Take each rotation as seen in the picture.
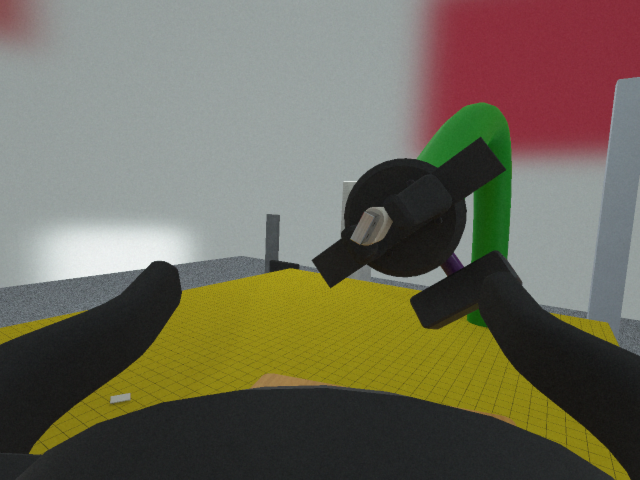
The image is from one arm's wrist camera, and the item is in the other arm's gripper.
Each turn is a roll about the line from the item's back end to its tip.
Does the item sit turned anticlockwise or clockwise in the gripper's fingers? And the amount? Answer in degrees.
27° anticlockwise

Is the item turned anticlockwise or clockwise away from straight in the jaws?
Anticlockwise
